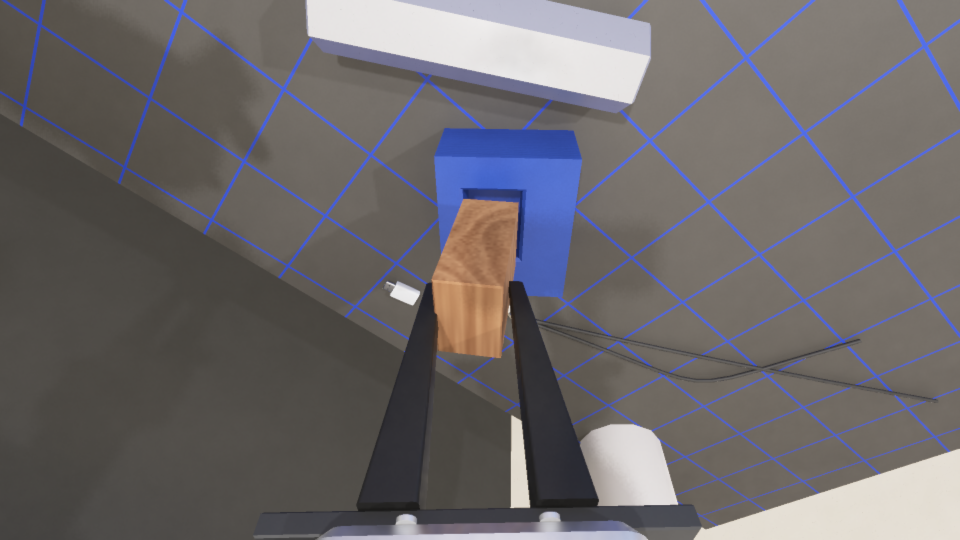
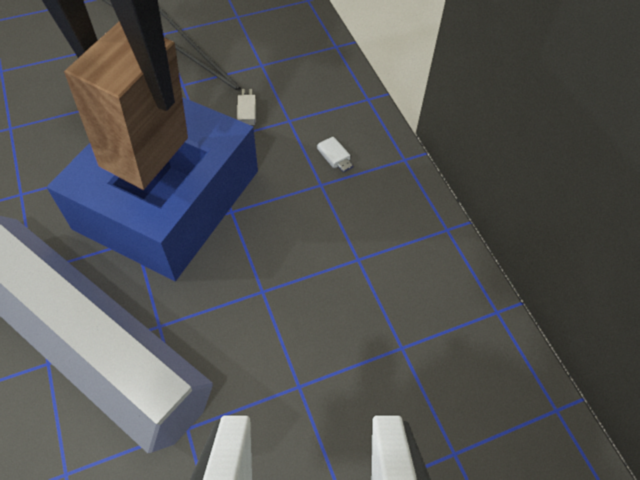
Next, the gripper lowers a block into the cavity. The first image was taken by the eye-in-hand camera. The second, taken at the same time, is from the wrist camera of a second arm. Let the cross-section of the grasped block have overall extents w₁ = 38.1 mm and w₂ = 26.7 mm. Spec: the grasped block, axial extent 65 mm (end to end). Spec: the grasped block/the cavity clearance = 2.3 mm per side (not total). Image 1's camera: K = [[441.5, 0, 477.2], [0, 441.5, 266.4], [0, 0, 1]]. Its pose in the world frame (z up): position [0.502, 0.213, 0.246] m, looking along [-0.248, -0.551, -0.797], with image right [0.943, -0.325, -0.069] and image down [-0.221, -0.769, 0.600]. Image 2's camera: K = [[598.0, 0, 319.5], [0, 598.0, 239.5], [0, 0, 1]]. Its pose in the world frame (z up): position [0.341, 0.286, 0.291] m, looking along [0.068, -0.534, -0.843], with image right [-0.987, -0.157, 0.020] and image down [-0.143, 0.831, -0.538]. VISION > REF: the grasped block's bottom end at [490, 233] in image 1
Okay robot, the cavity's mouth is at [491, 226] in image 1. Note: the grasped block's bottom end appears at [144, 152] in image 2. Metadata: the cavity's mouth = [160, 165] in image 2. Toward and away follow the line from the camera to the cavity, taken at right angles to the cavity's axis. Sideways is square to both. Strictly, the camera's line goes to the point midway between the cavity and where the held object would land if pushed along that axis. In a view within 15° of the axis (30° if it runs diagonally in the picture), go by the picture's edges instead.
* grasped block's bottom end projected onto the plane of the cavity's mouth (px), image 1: [492, 215]
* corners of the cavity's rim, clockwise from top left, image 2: [159, 129], [206, 149], [160, 205], [111, 182]
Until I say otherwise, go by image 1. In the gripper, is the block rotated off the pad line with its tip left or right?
right
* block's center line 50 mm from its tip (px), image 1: [474, 297]
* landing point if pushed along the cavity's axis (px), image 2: [152, 174]
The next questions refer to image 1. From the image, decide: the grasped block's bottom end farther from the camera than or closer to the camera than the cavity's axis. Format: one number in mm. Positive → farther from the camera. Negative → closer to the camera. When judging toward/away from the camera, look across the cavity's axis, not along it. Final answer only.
-7
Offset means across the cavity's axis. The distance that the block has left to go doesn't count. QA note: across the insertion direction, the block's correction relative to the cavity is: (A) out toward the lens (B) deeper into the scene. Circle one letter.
B
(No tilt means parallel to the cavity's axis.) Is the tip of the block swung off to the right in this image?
Yes.
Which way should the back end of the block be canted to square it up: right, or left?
It should be canted right.
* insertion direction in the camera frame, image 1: [0.07, -0.60, 0.80]
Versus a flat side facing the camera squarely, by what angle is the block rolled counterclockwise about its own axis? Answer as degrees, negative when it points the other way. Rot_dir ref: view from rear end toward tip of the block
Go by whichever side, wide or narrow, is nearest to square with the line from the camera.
12
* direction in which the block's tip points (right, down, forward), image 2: [-0.10, 0.50, 0.86]
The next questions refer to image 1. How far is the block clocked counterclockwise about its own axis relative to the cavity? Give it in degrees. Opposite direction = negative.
0
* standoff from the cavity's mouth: 18 mm
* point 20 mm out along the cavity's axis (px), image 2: [152, 140]
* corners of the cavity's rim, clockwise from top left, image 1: [462, 190], [522, 192], [518, 259], [464, 257]
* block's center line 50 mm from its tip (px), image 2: [127, 81]
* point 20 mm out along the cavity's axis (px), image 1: [490, 247]
